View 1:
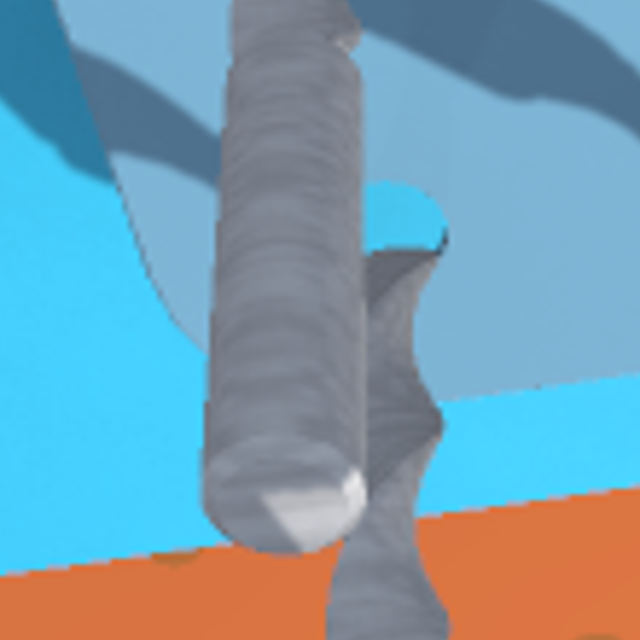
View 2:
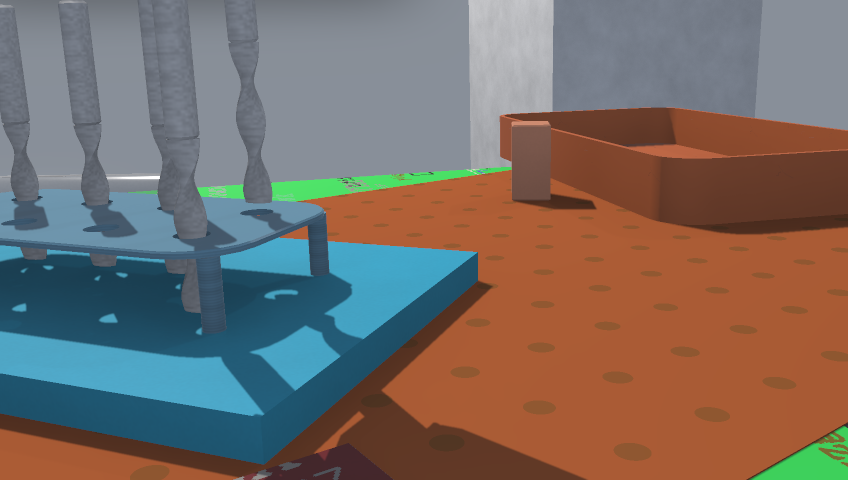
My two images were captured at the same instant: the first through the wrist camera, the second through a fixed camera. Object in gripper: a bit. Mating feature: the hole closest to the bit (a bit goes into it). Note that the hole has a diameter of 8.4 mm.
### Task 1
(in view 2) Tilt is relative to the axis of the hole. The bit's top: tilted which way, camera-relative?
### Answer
Toward the camera.
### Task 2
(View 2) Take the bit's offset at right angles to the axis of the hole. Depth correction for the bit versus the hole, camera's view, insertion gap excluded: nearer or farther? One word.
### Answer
nearer
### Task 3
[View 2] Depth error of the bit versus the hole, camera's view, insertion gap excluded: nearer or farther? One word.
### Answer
farther
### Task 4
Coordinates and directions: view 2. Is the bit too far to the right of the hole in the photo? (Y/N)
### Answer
Y
